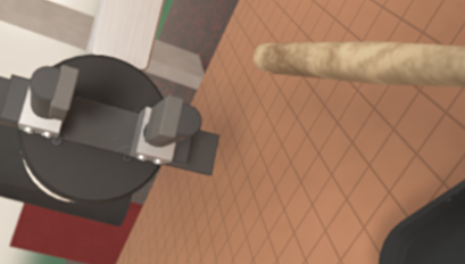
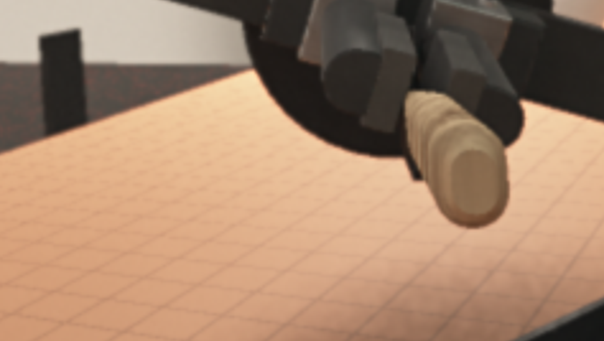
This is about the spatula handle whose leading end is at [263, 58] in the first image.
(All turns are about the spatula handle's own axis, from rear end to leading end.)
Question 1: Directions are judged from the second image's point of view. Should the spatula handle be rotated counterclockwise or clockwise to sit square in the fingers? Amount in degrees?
clockwise, 19.1°

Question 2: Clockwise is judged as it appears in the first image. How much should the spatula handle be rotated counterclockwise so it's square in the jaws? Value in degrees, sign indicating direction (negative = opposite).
19.1
